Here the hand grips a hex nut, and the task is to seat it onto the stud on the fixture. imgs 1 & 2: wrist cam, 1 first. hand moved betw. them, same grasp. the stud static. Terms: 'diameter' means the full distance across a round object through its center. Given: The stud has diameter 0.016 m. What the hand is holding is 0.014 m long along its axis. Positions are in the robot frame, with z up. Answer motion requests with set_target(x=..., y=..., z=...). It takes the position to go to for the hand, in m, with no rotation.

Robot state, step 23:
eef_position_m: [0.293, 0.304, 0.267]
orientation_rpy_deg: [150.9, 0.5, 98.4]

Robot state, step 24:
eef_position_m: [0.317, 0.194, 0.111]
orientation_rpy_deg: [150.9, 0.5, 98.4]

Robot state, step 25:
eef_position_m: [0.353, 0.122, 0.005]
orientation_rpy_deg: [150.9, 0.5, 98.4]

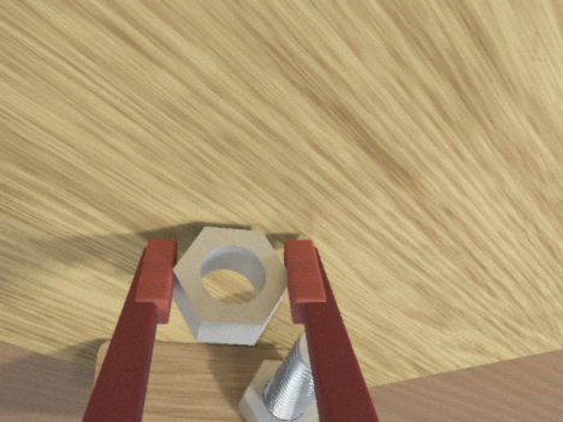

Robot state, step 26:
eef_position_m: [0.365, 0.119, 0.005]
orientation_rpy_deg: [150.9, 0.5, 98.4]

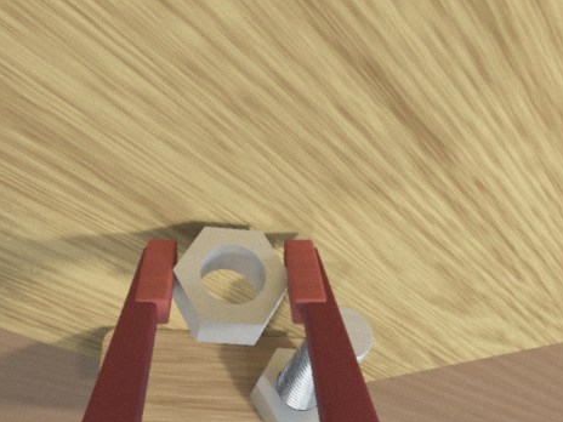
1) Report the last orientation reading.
[150.9, 0.5, 98.4]
